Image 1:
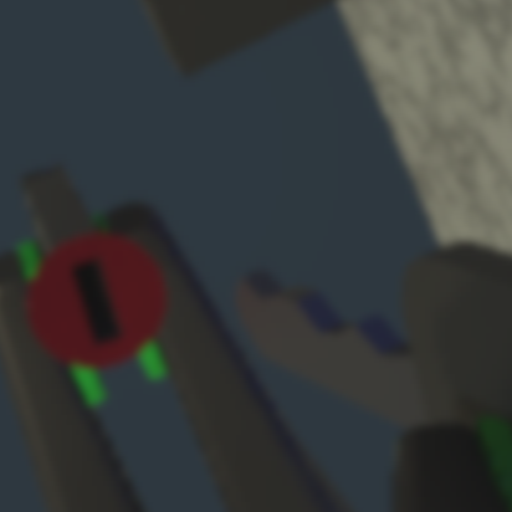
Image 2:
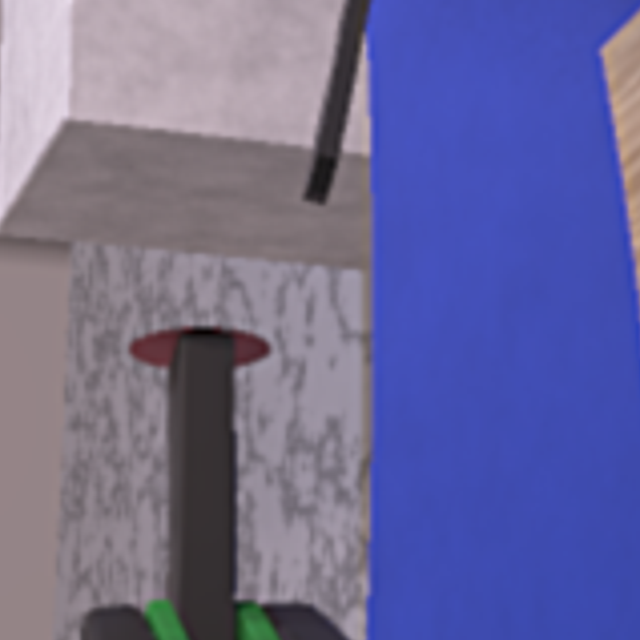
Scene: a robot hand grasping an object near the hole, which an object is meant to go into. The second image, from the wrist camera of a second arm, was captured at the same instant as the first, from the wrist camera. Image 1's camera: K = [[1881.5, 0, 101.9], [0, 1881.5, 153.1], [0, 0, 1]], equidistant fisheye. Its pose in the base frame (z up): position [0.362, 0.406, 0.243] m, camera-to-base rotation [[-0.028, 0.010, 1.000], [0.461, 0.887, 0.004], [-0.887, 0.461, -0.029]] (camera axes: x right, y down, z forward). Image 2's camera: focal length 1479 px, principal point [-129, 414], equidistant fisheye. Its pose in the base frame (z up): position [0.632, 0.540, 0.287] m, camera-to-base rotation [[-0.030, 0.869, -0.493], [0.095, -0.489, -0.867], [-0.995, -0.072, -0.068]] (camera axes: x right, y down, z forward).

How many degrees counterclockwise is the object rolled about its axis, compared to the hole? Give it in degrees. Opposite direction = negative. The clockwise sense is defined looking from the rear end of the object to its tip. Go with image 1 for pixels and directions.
-1

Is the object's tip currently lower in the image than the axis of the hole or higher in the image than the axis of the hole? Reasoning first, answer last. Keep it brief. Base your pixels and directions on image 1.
Tip at [248, 304], hole at [96, 301]
Gap along the axis ≈ 17.4 mm
Pushed straight in, it lands at [211, 255]
Its miss has a component of 41.4 px up in the image
Scale that way ≈ 9.37 px/mm
Offset = 41.4 / 9.37 = 4.4 mm
=> Higher

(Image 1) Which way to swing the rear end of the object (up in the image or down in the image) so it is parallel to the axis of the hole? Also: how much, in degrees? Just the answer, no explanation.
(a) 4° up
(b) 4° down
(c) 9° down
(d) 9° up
b

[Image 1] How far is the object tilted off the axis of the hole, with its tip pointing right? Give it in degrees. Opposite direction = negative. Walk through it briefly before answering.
Tip at [248, 304]
30 mm back along its center line: [416, 380]
If it were straight, that would be at [331, 412]
The difference has a component of 88.1 px right
At about 12.05 px/mm, that's 88.1 / 12.05 = 7.3 mm
Its rear end leans asin(7.3 / 30) = 14° that way, so its tip points left
=> -14
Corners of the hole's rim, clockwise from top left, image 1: [69, 266], [98, 256], [123, 336], [95, 346]
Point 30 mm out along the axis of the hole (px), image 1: [145, 399]
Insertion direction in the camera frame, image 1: [-0.14, -0.21, 0.97]
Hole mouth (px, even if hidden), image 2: [200, 350]
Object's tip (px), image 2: [315, 198]
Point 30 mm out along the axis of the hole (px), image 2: [193, 83]
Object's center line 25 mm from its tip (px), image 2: [356, 2]
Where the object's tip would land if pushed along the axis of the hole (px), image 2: [322, 357]
